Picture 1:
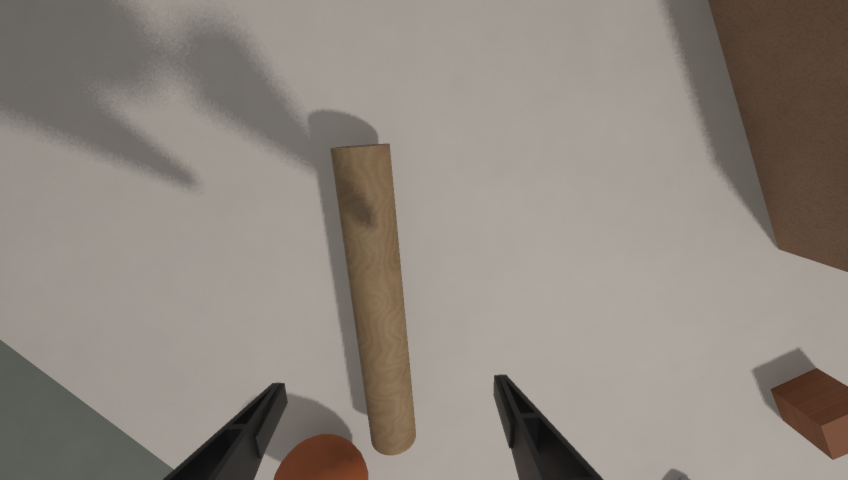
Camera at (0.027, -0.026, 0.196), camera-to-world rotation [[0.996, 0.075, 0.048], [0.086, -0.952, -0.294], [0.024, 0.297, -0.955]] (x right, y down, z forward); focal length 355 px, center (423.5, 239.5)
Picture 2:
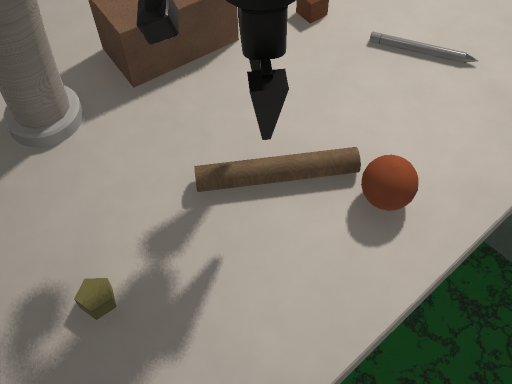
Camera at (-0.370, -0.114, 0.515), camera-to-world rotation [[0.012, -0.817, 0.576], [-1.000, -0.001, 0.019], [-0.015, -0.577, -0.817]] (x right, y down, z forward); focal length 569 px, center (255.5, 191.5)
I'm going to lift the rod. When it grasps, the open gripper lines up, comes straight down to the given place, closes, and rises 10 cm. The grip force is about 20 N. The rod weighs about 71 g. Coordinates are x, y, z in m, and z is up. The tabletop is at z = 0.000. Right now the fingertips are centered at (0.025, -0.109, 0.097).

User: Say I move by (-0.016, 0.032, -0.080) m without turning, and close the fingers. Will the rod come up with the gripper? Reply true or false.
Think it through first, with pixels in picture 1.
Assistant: Open fingertips: (306, 230) and (439, 226)
Their height above the table: 0.017 m
Way in: clear.
The fingers overlap it by 0.012 m from their tips.
Width at the pads: 0.027 m
Once gripped, the pads press on it about 15° from head-on.
Weight: about 71 g
Center of mass: (379, 310), 0.049 m horizontally from the middle of where it's gripped
The pads can hold that.
Answer: true

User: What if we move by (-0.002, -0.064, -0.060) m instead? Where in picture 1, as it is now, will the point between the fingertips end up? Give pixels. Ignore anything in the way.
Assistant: (387, 409)

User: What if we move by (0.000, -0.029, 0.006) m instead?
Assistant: (384, 471)

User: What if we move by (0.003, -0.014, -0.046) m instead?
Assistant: (400, 345)

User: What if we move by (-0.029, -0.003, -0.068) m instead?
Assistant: (341, 298)
